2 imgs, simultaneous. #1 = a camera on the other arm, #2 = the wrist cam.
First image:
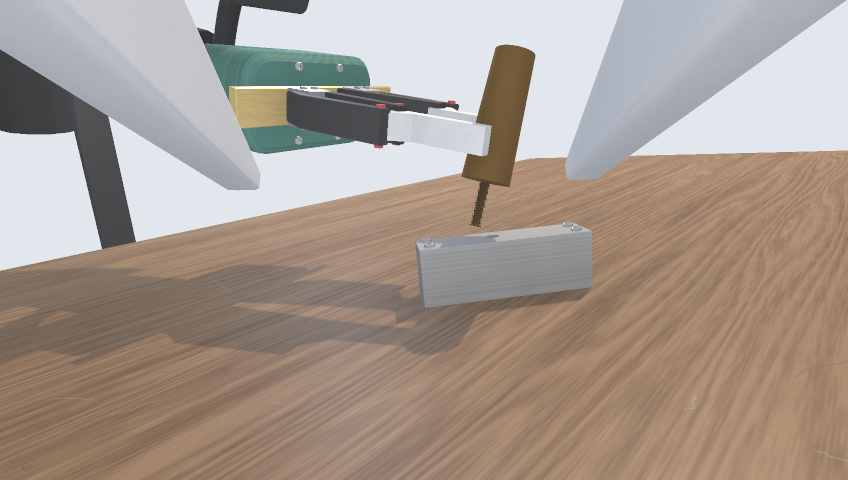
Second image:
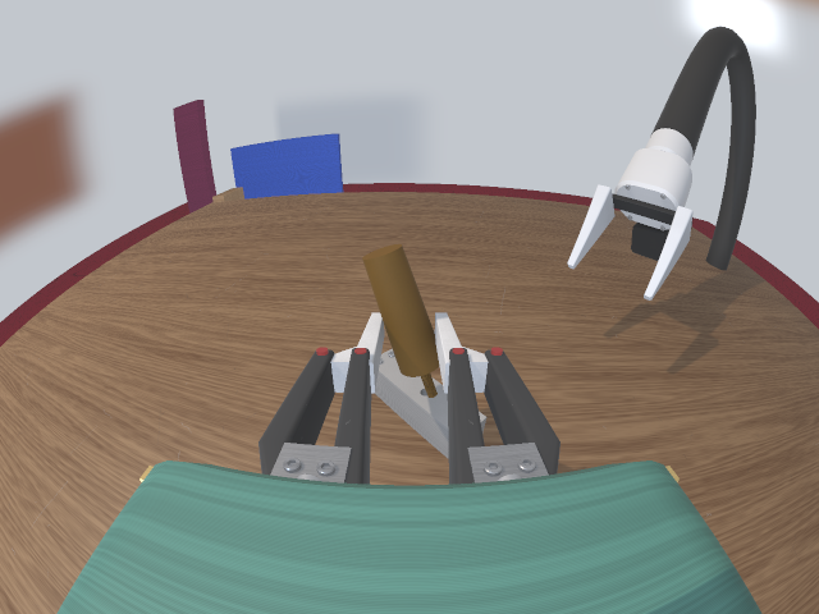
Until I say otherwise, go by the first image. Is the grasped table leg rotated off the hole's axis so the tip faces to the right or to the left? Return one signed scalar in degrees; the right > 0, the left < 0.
-17

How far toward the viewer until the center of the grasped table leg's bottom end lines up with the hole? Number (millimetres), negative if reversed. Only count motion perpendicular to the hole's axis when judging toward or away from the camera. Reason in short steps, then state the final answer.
The first image: tip at (475, 226), hole at (492, 236)
The second image: tip at (432, 394), hole at (425, 392)
Let g be the gap along the axis, d the offset away from the first image's camera, and s the offset to the right in the first image
s ≈ -8.5 mm
In the first image it looks 5.7 mm out along the axis: 0.97 g + 0.23 d = 5.7
In the second image it looks 4.1 mm across the axis (right is positive): -0.85 d - 0.52 s = 4.1
Solving: g = 5.8 mm, d = 0.4 mm
Answer: 0.4

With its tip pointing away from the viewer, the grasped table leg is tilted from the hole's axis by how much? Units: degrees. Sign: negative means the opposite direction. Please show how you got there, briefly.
If it were straight, the grasped table leg would be seen about 78° from end-on
It's seen about 89° from end-on
Its tail end leans 89 - 78 = 11° away from the viewer, so its tip points toward the viewer
Answer: -11
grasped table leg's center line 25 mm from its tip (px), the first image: (486, 177)
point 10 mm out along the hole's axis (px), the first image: (491, 216)
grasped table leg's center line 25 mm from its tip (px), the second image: (420, 360)
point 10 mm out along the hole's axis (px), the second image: (425, 380)
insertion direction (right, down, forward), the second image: [0.01, 0.85, 0.53]
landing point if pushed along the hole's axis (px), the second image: (432, 401)
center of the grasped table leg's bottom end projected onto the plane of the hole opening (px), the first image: (475, 237)
